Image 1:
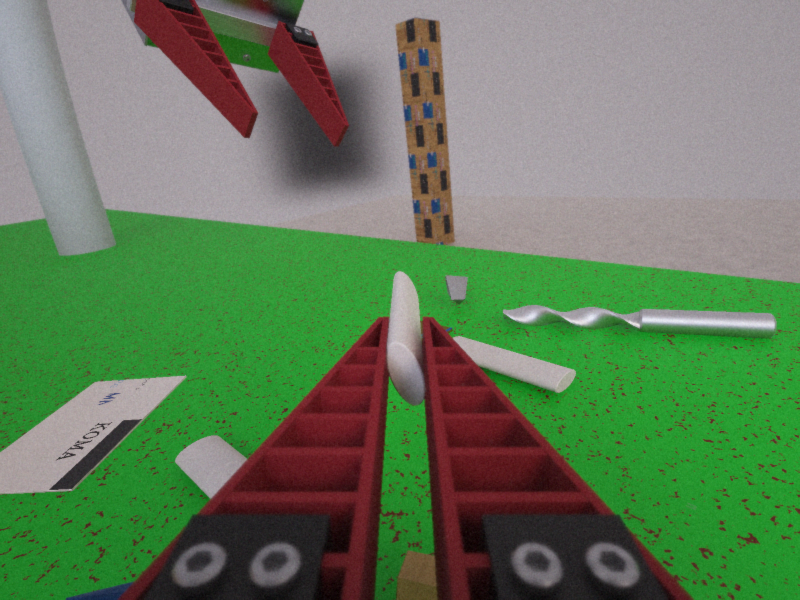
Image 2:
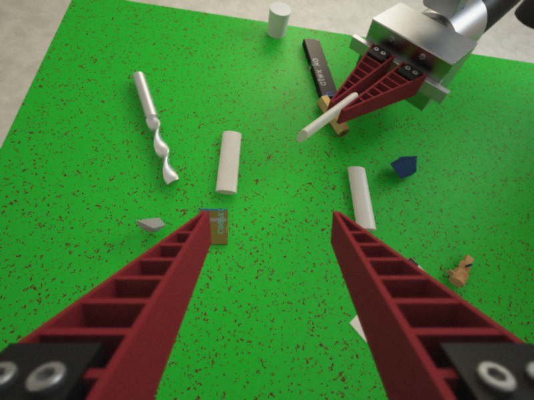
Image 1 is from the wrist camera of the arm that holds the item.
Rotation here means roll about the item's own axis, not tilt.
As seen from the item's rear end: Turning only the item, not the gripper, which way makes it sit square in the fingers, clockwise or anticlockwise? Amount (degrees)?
19° clockwise

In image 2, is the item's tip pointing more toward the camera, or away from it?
toward
